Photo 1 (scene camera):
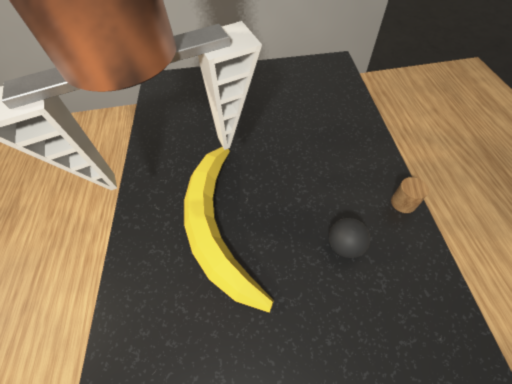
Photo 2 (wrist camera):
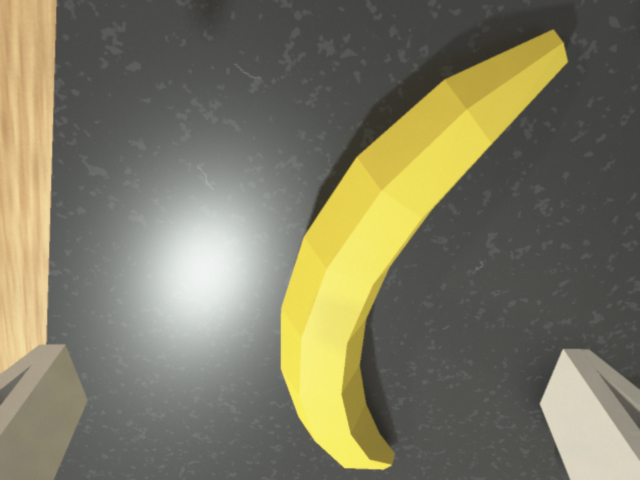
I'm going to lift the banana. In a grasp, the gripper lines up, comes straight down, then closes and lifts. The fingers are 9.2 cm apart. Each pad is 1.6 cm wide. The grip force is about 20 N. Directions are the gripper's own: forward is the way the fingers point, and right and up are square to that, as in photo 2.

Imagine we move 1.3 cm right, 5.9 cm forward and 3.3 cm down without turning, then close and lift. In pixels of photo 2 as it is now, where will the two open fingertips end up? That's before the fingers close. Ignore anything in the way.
(218, 303) and (491, 305)

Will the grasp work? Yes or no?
Yes

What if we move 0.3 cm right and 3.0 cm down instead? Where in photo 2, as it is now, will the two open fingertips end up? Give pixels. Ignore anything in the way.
(127, 464) and (527, 466)
